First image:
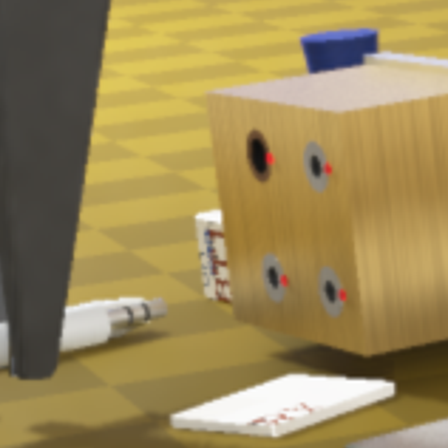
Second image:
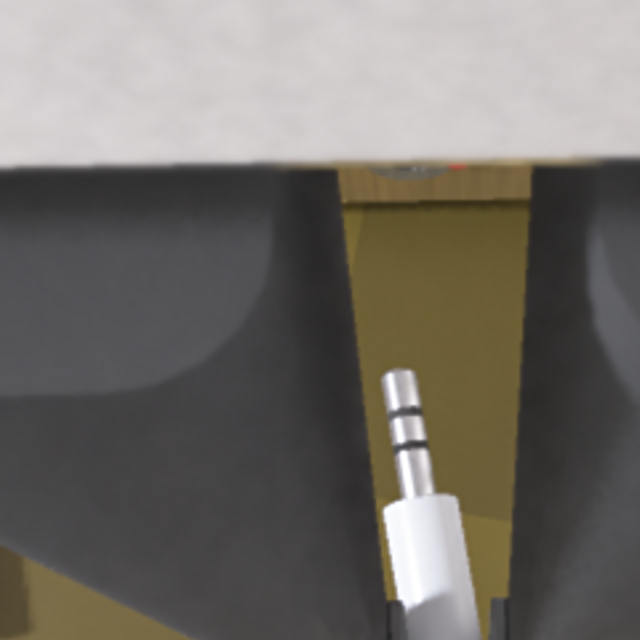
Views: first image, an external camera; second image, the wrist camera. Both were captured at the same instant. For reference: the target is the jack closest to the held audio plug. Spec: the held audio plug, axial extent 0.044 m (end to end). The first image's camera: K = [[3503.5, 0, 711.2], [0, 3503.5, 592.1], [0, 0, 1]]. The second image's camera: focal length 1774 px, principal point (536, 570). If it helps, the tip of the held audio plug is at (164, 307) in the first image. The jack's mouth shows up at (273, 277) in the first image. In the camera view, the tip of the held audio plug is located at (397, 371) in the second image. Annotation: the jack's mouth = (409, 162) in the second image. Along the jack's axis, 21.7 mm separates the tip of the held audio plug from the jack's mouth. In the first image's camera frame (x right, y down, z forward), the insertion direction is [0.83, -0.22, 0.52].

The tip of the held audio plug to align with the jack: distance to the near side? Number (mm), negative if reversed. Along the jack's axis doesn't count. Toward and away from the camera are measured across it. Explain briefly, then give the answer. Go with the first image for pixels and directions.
The first image: tip at (164, 307), jack at (273, 277)
The second image: tip at (397, 371), jack at (409, 162)
Let g be the gap along the axis, d the offset away from the first image's camera, and s the offset downward in the first image
s ≈ 1.4 mm
In the first image it looks 20.5 mm out along the axis: 0.9 g + 0.43 d = 20.5
In the second image it looks -1.8 mm across the axis (right is positive): -0.98 d + 0.21 s = -1.8
Solving: g = 21.8 mm, d = 2.1 mm
Answer: 2.1

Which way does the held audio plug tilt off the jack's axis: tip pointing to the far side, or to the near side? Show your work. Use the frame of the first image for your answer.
Tip at (164, 307)
30 mm back along its center line: (21, 340)
If it were straight, that would be at (11, 337)
The difference has a component of 8.4 px to the near side
At about 2.05 px/mm, that's 8.4 / 2.05 = 4.1 mm
Its back end leans asin(4.1 / 30) = 8° that way, so its tip points to the far side
Answer: far side

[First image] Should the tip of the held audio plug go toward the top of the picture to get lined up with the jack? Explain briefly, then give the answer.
Tip at (164, 307), jack at (273, 277)
Gap along the axis ≈ 21.7 mm
Pushed straight in, it lands at (270, 286)
Its miss has a component of 7.6 px toward the bottom of the picture
Scale that way ≈ 5.43 px/mm
Offset = 7.6 / 5.43 = 1.4 mm
Answer: yes
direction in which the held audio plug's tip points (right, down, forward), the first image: [0.74, -0.25, 0.62]
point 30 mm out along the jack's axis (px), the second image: (417, 446)
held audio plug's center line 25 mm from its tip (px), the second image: (438, 612)
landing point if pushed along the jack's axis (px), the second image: (392, 169)

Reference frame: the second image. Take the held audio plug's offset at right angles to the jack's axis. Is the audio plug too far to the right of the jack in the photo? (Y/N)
N
